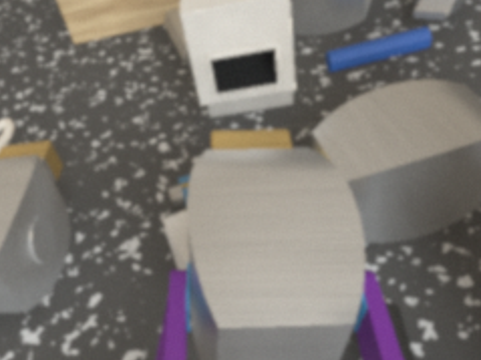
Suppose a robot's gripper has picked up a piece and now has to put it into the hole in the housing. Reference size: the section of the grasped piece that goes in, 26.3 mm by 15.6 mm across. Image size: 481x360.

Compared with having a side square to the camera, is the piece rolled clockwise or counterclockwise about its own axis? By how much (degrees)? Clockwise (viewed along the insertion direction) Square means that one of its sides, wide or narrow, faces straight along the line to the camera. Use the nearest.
11° clockwise
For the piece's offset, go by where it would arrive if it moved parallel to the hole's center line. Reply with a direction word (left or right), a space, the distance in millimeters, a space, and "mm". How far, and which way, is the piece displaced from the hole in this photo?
left 1.5 mm
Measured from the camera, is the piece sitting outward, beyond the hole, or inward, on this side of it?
Inward
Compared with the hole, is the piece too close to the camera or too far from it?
Too close
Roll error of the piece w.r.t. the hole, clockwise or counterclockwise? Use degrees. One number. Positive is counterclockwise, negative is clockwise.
-11
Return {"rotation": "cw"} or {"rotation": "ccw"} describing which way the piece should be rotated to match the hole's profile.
{"rotation": "ccw"}
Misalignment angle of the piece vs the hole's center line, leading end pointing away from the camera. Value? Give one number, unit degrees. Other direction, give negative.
0
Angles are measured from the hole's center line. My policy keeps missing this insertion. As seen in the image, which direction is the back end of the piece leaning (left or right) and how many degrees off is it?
Right, 2 degrees
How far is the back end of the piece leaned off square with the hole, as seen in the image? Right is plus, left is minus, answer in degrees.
2°
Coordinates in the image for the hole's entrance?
(244, 72)
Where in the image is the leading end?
(248, 147)
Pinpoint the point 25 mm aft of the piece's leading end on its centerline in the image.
(255, 196)
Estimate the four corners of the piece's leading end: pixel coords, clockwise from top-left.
(213, 131), (285, 129), (280, 162), (212, 164)
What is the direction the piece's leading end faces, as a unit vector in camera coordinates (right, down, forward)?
[-0.03, -0.76, 0.64]
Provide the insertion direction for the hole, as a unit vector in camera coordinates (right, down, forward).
[0.00, -0.77, 0.64]
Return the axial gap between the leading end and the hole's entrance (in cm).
5.55
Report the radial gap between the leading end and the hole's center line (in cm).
0.41
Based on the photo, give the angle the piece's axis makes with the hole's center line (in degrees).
2
